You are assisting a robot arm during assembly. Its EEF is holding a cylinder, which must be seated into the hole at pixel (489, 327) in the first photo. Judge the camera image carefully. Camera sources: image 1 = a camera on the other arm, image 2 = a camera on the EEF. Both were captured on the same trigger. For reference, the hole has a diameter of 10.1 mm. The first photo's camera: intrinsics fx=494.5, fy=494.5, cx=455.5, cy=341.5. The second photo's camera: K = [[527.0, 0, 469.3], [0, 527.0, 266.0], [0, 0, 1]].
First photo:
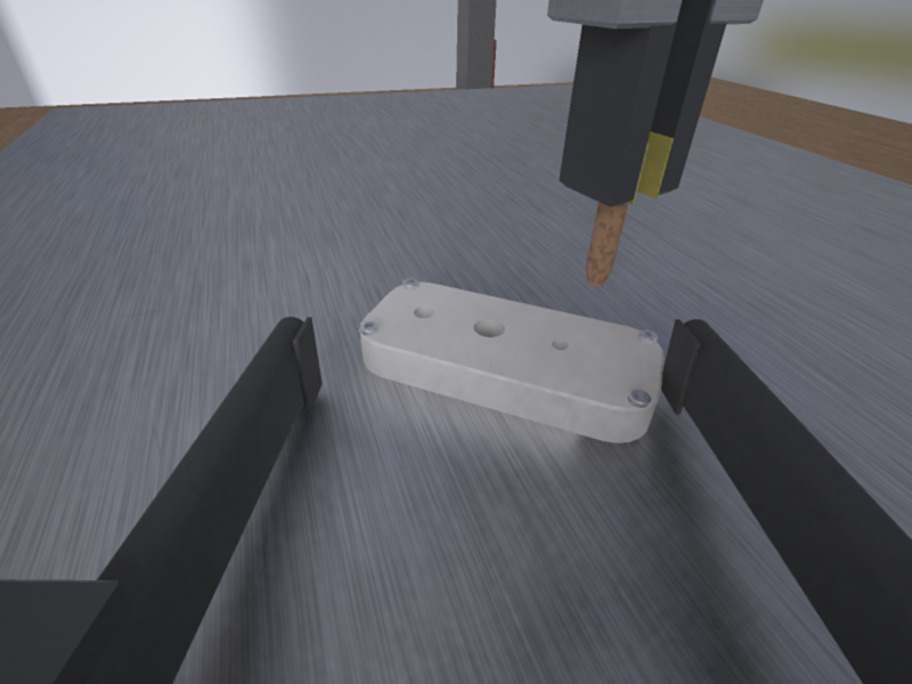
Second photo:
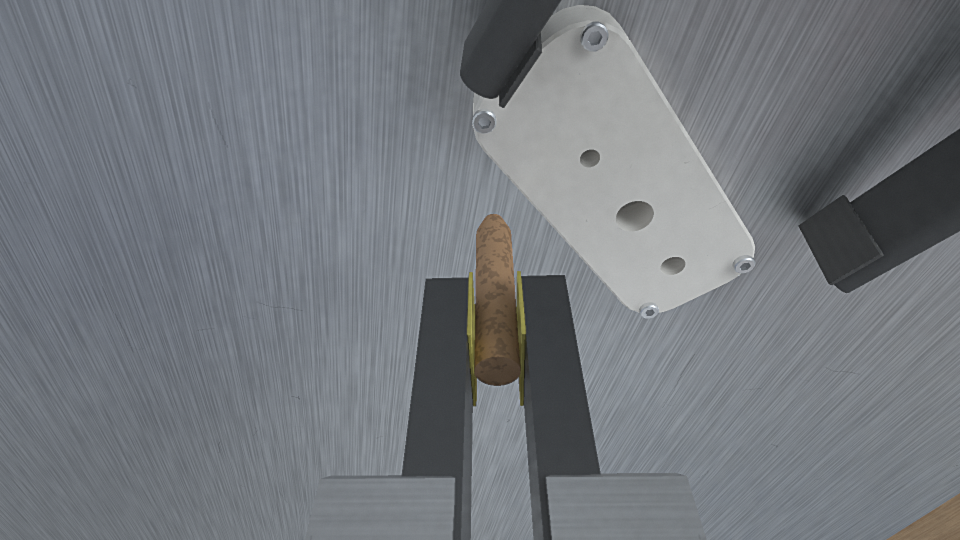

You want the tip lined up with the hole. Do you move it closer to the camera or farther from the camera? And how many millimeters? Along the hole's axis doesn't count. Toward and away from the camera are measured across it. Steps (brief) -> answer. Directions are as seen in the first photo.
The first photo: tip at (595, 282), hole at (489, 327)
The second photo: tip at (493, 222), hole at (634, 216)
Let g be the gap along the axis, d the offset away from the first photo's camera, and s the offset to the right in the first photo
s ≈ 31.7 mm
In the first photo it looks 17.8 mm out along the axis: 0.82 g + 0.57 d - 0.07 s = 17.8
In the second photo it looks -32.4 mm across the axis (right is positive): -0.93 d - 0.37 s = -32.4
Solving: g = 9.0 mm, d = 22.2 mm
So: Closer, 22.2 mm
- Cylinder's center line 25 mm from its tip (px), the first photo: (611, 210)
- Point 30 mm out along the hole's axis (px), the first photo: (495, 241)
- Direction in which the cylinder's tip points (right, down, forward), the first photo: [-0.02, 0.80, 0.60]
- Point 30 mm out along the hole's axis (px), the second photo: (663, 292)
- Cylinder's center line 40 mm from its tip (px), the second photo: (496, 341)
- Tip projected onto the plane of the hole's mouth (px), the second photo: (492, 202)
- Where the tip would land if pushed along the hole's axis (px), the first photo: (590, 304)
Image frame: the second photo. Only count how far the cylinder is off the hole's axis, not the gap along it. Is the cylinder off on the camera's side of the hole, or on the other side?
the camera's side
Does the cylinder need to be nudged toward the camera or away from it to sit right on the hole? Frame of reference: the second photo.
Away from it
